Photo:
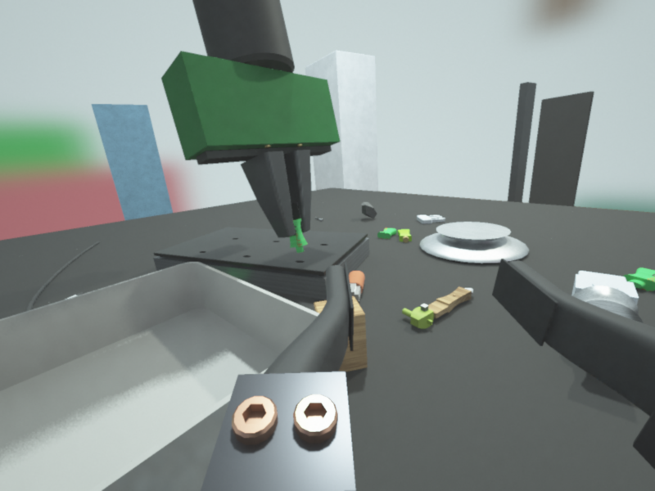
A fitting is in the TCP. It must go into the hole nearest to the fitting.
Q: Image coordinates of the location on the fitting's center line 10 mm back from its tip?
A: [297, 241]

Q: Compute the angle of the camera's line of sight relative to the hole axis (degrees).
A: 70°

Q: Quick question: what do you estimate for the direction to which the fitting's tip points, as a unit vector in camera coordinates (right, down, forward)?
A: [0.26, 0.96, 0.14]

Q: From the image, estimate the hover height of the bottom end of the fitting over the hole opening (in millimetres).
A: 9.1 mm

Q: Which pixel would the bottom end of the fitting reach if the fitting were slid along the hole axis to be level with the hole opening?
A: [301, 261]

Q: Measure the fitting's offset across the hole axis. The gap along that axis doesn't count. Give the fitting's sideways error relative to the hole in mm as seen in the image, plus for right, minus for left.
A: +1.7 mm

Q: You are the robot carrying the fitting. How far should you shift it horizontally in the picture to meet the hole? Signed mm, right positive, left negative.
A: -1.7 mm

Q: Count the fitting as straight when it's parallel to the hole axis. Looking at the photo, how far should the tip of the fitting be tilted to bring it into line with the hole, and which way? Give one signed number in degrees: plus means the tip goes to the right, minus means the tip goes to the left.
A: -9°

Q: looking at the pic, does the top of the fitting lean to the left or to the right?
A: left

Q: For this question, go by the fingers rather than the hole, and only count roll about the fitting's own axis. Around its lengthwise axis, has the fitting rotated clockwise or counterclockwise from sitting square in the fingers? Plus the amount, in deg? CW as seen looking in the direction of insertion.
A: Hard to tell from this view: somewhere between 9° clockwise and 39° counterclockwise. I'd look again from closer, or from another side.

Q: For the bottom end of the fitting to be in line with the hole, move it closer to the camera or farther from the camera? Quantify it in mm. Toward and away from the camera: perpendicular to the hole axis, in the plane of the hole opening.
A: Unclear from this view: somewhere between 8.0 mm closer and 3.0 mm farther. I'd look again from closer, or from another side.

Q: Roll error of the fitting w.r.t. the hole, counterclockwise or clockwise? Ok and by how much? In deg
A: Hard to tell from this view: somewhere between 43° clockwise and 5° counterclockwise. I'd look again from closer, or from another side.

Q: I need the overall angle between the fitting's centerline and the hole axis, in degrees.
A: 14°
